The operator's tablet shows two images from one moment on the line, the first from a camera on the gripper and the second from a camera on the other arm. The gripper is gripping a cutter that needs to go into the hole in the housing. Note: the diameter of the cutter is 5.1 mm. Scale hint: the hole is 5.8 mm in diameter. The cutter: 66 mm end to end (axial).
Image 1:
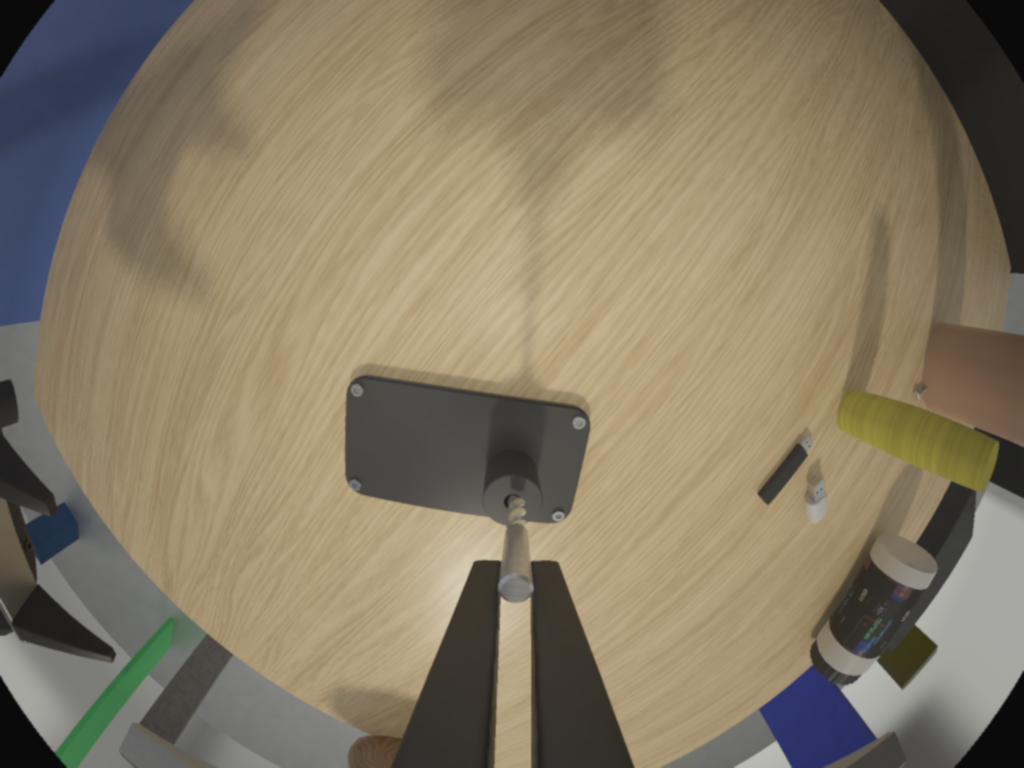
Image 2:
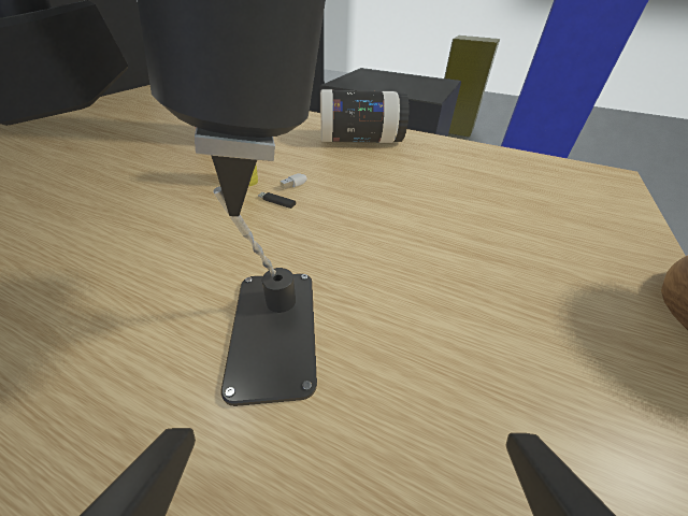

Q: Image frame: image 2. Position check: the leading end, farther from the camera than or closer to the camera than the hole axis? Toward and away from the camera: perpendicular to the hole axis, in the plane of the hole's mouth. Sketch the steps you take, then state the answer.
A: Image 2: leading end at (273, 273), hole at (277, 277)
Image 1: leading end at (516, 500), hole at (512, 502)
Let g be the gap along the axis, d the offset away from image 2's camera, and s the offset to the right in image 2
s ≈ -2.1 mm
In image 2 it looks 2.9 mm out along the axis: 0.72 g + 0.69 d + 0.01 s = 2.9
In image 1 it looks 1.3 mm across the axis (right is positive): 1.0 d - 0.04 s = 1.3
Solving: g = 2.9 mm, d = 1.2 mm
=> Farther
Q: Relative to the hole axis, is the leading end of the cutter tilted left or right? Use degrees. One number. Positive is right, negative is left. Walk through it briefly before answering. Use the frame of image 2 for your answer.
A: Leading end at (273, 273)
50 mm back along its center line: (233, 214)
If it were straight, that would be at (263, 205)
The difference has a component of 30.2 px left
At about 1.99 px/mm, that's 30.2 / 1.99 = 15.2 mm
Its back end leans asin(15.2 / 50) = 18° that way, so its leading end points right
=> 18
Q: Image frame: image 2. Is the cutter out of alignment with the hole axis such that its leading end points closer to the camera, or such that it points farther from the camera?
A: Farther
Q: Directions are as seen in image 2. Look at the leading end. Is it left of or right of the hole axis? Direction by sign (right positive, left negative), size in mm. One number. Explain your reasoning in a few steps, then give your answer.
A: Leading end at (273, 273), hole at (277, 277)
Gap along the axis ≈ 2.9 mm
Pushed straight in, it lands at (274, 277)
Its miss has a component of 3.5 px left
Scale that way ≈ 1.61 px/mm
Offset = 3.5 / 1.61 = 2.2 mm
=> -2.2
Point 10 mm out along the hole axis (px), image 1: (513, 518)
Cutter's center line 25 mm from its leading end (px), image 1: (516, 520)
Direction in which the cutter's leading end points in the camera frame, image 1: [0.02, 0.13, 0.99]
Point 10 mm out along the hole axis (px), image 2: (276, 266)
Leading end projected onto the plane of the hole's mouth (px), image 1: (516, 496)
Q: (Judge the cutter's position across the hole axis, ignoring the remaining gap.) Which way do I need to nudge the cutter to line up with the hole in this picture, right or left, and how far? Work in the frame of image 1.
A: Left, 1.3 mm
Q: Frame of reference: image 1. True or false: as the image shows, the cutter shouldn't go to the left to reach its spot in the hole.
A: False
